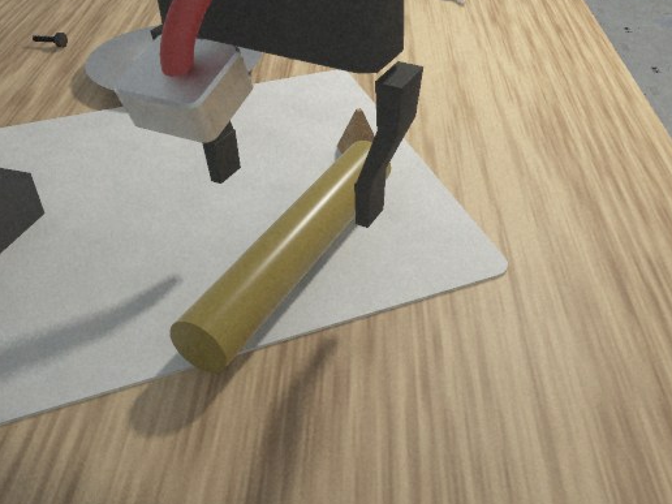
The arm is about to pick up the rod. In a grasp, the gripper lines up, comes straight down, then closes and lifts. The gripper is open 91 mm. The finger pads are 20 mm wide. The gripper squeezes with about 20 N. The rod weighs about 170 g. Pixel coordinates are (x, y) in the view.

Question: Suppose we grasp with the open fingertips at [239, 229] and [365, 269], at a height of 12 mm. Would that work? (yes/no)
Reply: yes
